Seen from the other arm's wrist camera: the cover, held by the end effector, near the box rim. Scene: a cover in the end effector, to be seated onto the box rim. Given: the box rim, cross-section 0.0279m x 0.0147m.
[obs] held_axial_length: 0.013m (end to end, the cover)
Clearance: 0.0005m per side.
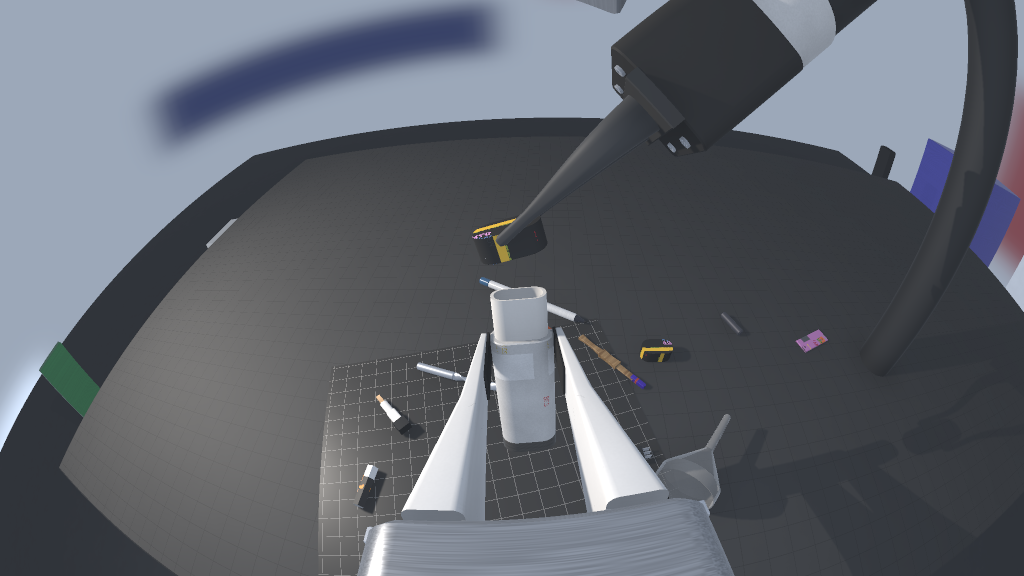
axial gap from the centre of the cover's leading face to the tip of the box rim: 22.8 mm
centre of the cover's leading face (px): (514,251)
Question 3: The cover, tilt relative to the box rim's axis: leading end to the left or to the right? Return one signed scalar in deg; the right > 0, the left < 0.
12
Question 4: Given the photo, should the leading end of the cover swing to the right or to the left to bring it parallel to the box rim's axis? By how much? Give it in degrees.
left, 12 deg
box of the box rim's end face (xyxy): [490, 286, 546, 300]
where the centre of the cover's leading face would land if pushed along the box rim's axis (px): (517,295)
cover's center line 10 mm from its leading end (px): (508,231)
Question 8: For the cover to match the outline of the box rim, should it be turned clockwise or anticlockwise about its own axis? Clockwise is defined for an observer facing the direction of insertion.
anticlockwise
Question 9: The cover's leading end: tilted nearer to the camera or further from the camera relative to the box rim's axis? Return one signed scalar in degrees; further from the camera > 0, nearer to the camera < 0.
6
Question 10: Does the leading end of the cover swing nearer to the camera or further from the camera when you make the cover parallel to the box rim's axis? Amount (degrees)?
nearer, 6 deg
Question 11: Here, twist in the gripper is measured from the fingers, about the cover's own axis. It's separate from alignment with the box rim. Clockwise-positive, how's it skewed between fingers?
-11°
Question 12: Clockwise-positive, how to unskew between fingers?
+11°
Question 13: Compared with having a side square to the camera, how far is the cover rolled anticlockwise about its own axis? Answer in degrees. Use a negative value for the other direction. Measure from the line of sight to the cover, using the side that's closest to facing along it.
-7
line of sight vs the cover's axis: 67 deg
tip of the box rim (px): (518,293)
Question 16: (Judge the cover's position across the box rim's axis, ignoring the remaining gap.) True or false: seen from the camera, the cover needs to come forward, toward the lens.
False
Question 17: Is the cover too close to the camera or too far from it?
Too close
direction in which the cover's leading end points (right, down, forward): [0.27, 0.83, 0.49]
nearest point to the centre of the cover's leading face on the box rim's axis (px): (514,249)
